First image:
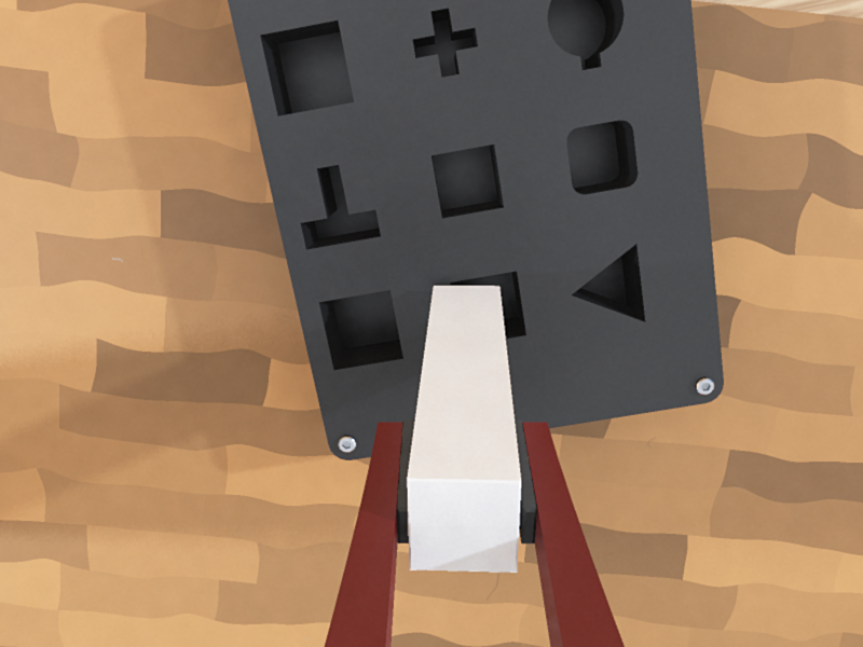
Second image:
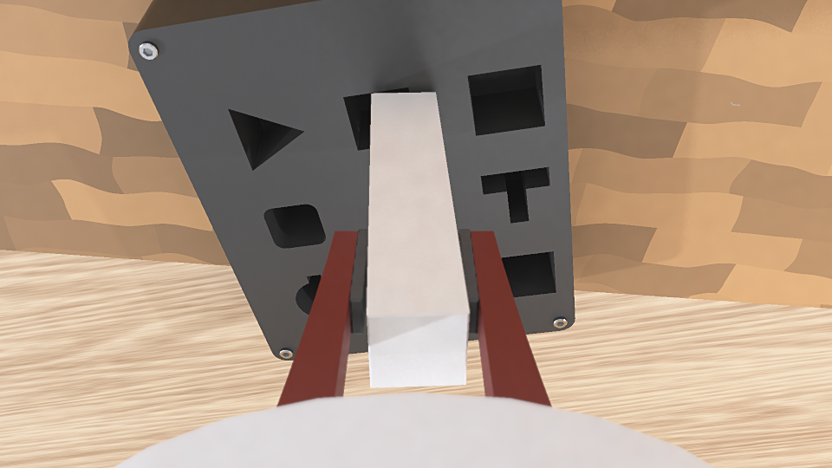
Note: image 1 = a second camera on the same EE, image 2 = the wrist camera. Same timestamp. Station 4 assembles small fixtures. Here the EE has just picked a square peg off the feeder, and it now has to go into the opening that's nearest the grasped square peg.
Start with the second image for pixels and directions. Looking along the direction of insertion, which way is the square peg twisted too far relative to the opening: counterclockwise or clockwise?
clockwise
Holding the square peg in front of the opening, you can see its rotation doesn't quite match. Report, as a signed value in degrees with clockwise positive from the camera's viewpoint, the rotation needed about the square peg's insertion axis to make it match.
-10 degrees
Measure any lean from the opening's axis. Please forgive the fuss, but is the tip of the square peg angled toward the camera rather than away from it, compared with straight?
No
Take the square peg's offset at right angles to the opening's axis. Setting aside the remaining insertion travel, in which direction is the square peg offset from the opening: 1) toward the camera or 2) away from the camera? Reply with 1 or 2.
1
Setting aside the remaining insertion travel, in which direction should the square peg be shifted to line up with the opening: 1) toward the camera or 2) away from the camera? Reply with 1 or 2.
2
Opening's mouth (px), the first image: (488, 309)
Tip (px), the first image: (466, 316)
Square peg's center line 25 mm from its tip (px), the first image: (465, 354)
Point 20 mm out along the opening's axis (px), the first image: (493, 327)
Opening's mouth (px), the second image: (382, 120)
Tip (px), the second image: (403, 121)
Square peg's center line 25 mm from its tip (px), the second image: (406, 165)
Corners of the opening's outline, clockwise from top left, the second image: (343, 97), (408, 87), (419, 141), (357, 150)
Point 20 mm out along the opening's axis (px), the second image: (379, 162)
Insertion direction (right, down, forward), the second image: [0.00, -0.67, 0.74]
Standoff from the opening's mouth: 2.7 mm
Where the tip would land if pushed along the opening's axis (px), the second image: (404, 116)
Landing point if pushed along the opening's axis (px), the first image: (465, 313)
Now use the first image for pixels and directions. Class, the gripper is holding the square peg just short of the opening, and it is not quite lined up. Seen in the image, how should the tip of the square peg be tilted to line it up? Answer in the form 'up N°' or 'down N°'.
down 7°
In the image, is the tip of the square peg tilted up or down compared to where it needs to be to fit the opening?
up
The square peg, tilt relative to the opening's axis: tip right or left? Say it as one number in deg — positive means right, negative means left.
2
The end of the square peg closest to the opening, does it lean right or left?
It leans right.
